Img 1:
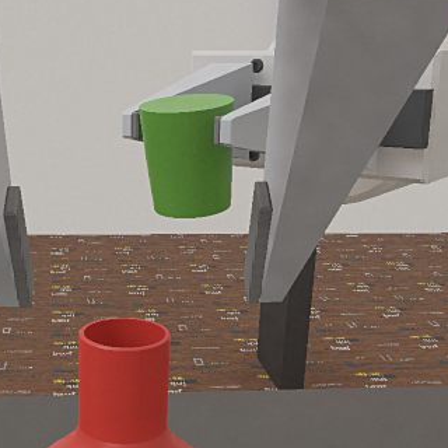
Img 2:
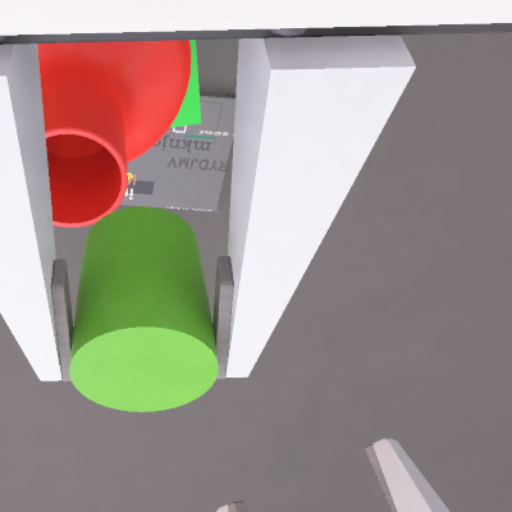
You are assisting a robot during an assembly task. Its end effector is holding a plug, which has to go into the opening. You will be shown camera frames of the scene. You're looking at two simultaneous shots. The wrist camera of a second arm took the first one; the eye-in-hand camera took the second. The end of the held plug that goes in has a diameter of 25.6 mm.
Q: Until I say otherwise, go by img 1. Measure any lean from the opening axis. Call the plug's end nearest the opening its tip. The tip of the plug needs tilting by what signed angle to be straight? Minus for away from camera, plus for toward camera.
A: +6°
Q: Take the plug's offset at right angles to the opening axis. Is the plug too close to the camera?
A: Yes.
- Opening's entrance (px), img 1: (124, 332)
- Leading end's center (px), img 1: (192, 206)
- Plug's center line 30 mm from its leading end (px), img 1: (186, 105)
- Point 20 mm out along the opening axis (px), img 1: (125, 272)
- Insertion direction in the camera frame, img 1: [-0.02, 0.95, 0.31]
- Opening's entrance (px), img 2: (69, 181)
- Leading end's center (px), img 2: (141, 248)
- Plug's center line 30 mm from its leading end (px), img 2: (143, 368)
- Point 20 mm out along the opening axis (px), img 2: (67, 230)
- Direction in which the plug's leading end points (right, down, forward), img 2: [-0.01, -0.82, 0.57]
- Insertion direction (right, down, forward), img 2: [-0.03, -0.73, 0.68]
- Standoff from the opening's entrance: 41.6 mm
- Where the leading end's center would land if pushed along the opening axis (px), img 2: (133, 138)
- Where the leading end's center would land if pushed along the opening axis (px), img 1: (186, 335)
